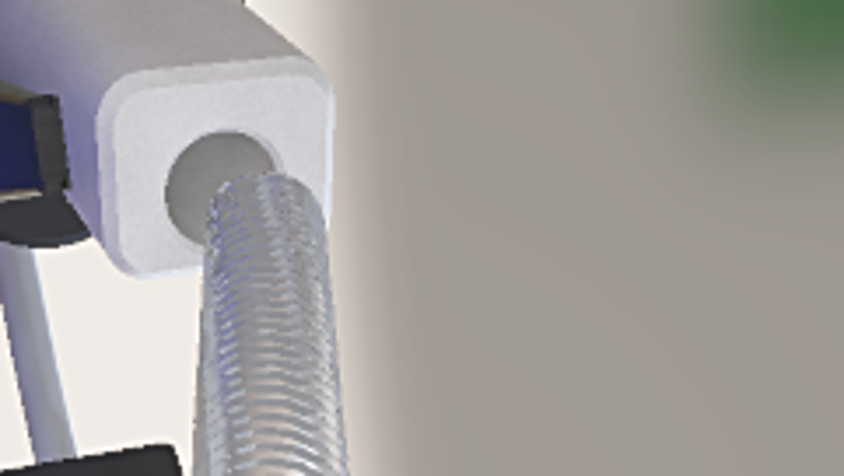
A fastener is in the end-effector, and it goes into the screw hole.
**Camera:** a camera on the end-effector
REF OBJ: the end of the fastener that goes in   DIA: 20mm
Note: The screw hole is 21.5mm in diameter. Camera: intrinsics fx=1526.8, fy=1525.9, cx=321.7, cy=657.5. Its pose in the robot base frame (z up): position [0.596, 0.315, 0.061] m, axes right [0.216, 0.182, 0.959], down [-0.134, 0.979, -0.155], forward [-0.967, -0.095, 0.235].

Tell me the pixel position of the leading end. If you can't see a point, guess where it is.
[265, 225]

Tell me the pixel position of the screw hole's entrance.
[224, 193]

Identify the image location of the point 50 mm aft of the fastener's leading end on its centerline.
[268, 370]

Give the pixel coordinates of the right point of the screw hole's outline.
[280, 184]

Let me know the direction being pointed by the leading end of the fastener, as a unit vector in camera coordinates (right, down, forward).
[-0.04, -0.62, 0.78]

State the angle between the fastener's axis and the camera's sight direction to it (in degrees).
23°

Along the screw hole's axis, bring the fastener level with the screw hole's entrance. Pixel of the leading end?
[212, 167]

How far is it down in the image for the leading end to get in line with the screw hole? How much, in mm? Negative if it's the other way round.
5.1

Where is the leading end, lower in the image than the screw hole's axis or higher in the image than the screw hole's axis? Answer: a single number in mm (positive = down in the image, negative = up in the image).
-5.1

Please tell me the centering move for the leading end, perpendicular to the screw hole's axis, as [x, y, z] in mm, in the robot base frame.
[-3.7, 3.4, 2.2]

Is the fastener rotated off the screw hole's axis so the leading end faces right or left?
right

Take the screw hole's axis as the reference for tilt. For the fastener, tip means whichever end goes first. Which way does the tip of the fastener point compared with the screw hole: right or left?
Right
